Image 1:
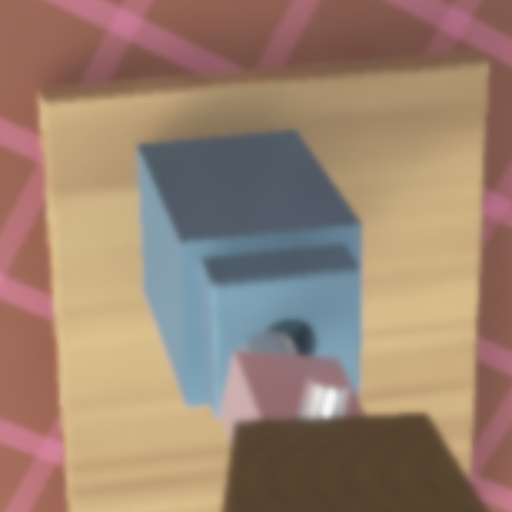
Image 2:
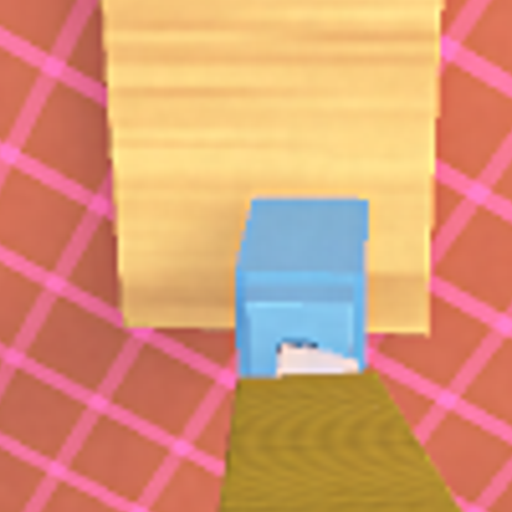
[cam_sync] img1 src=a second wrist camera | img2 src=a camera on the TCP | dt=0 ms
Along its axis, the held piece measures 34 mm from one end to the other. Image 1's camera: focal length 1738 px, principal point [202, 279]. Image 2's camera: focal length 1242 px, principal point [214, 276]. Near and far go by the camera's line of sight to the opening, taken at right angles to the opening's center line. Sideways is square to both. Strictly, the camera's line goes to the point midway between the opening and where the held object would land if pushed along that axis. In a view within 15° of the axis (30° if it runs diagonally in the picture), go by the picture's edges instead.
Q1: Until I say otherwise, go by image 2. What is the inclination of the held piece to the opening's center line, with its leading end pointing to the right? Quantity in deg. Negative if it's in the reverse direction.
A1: 0.6
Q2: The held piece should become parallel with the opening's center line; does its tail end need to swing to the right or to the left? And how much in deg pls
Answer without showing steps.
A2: 0.6° right
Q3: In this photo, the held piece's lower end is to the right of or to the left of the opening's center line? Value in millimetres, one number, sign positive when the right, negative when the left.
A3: 3
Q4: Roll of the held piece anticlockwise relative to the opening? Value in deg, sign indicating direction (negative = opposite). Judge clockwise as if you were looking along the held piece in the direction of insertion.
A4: -11.6
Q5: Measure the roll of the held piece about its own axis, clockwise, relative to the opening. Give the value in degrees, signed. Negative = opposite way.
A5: 11.6
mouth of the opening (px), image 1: [288, 345]
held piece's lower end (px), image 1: [266, 354]
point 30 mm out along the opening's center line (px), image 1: [364, 493]
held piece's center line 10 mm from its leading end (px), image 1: [288, 407]
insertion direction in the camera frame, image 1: [-0.18, -0.41, 0.90]
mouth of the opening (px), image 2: [298, 352]
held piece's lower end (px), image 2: [316, 358]
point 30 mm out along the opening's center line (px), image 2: [285, 464]
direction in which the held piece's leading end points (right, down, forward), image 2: [0.12, -0.33, 0.94]
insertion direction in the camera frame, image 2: [0.11, -0.42, 0.90]
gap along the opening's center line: 2 mm
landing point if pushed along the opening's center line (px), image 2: [316, 353]
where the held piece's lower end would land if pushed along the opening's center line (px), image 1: [262, 347]
